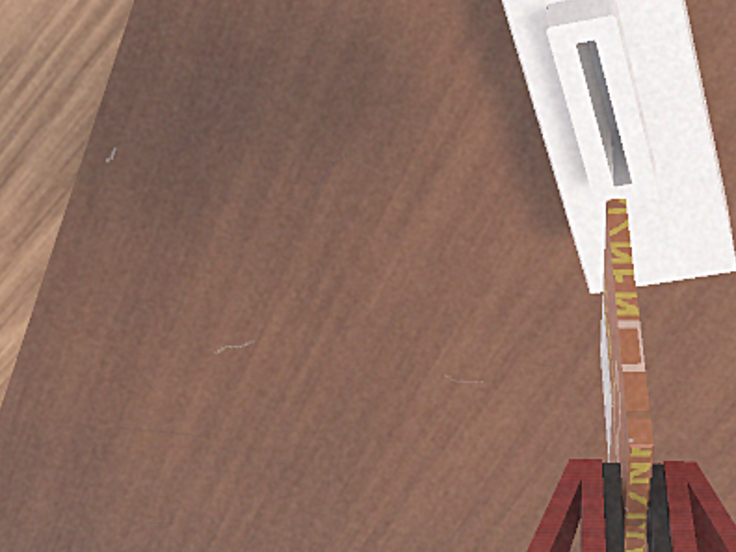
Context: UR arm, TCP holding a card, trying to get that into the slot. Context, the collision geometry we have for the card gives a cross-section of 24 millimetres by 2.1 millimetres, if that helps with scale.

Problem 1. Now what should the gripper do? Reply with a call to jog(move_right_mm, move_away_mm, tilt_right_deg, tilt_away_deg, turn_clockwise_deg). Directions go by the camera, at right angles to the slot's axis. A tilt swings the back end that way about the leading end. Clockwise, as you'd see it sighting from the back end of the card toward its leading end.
jog(0.0, 0.1, -2, -1, -13)

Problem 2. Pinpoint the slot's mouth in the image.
[605, 116]

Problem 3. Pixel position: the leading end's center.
[612, 277]

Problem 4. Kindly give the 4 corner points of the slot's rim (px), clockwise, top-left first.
[575, 43], [595, 39], [632, 183], [614, 186]

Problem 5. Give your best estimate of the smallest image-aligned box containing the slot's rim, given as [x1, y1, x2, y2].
[575, 39, 632, 186]

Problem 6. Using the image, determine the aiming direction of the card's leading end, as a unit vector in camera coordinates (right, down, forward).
[-0.01, -0.57, 0.82]

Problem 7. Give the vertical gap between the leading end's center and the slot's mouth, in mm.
30.0

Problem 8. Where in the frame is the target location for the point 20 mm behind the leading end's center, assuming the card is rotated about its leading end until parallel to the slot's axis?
[619, 421]

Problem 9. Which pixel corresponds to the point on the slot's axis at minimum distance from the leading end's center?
[612, 278]
